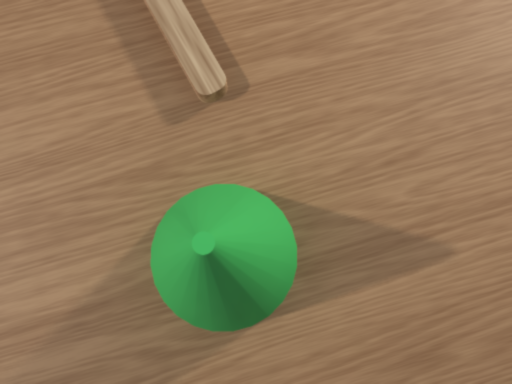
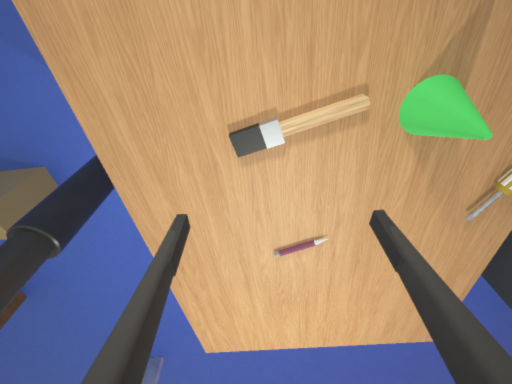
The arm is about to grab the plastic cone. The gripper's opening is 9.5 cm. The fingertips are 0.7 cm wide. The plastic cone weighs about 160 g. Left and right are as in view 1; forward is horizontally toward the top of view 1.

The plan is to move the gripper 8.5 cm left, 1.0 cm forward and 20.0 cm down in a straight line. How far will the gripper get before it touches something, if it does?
All the way
